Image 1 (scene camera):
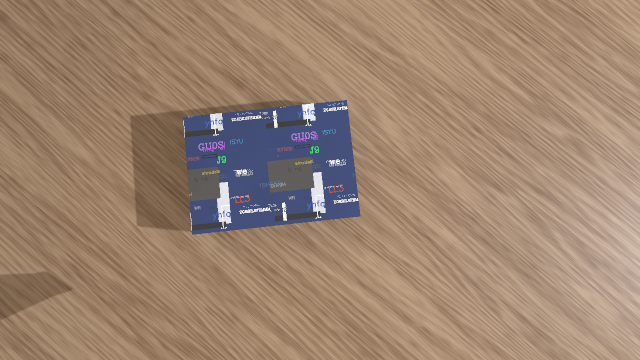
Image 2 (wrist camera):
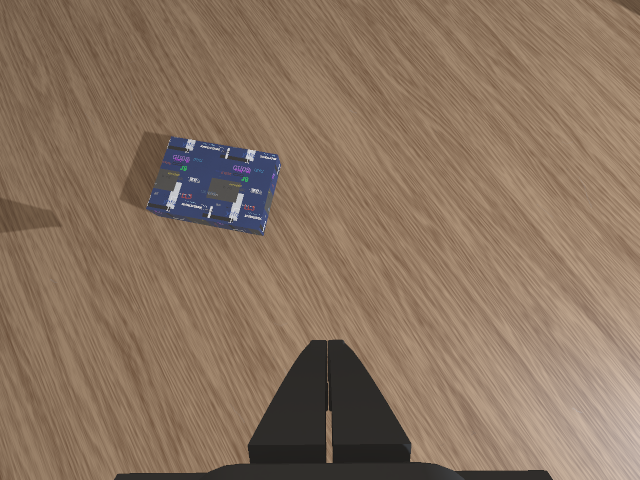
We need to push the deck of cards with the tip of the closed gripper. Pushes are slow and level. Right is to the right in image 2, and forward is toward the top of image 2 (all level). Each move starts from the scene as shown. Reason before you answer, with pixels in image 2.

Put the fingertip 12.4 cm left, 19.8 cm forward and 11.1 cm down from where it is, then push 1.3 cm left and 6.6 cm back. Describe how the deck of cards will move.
Center of mass: [216, 185]
Path: [190, 110] to [168, 176]
Looking along the push, its line passes 4.5 cm right of the center of mass.
Pushing on the right turns it counterclockwise.
Answer: It slides, and turns counterclockwise by about 40° (seen from above).

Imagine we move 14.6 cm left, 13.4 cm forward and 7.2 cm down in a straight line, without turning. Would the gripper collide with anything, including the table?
Path of the gripper's tip: [327, 349] to [131, 150]
Height above the table: 11.9 cm to 4.7 cm
Nothing is in the way.
Answer: No

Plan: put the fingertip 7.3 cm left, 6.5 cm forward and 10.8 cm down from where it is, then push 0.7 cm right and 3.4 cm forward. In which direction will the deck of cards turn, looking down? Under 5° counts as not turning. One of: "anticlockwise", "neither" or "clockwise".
Center of mass: [216, 185]
Path: [235, 250] to [246, 210]
Looking along the push, its line passes 3.1 cm right of the center of mass.
Pushing on the right turns it counterclockwise.
Answer: anticlockwise

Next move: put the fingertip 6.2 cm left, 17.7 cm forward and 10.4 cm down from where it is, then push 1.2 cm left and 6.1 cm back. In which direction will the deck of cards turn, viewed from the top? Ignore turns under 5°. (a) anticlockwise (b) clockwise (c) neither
Center of mass: [216, 185]
Path: [255, 124] to [237, 188]
Looking along the push, its line passes 2.0 cm left of the center of mass.
Pushing on the left turns it clockwise.
Answer: b

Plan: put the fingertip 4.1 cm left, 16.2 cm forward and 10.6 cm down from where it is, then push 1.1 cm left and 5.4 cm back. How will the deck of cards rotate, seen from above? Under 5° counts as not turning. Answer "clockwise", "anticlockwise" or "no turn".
Center of mass: [216, 185]
Path: [278, 140] to [263, 199]
Looking along the push, its line passes 4.4 cm left of the center of mass.
Pushing on the left turns it clockwise.
Answer: clockwise

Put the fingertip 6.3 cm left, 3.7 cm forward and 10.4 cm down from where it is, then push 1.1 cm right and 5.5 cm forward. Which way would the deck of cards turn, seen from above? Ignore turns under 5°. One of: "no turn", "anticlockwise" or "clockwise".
Center of mass: [216, 185]
Path: [245, 284] to [262, 216]
Looking along the push, its line passes 4.6 cm right of the center of mass.
Pushing on the right turns it counterclockwise.
Answer: anticlockwise

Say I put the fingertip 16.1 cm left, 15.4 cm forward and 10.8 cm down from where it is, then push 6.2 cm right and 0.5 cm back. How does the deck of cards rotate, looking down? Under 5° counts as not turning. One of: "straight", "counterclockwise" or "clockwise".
Center of mass: [216, 185]
Path: [143, 151] to [212, 155]
Looking along the push, its line passes 2.7 cm left of the center of mass.
Pushing on the left turns it clockwise.
Answer: clockwise

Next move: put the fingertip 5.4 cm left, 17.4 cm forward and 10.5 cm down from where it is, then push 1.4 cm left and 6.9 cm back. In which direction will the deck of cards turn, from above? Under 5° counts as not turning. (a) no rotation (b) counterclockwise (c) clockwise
Center of mass: [216, 185]
Path: [264, 128] to [244, 203]
Looking along the push, its line passes 2.9 cm left of the center of mass.
Pushing on the left turns it clockwise.
Answer: c
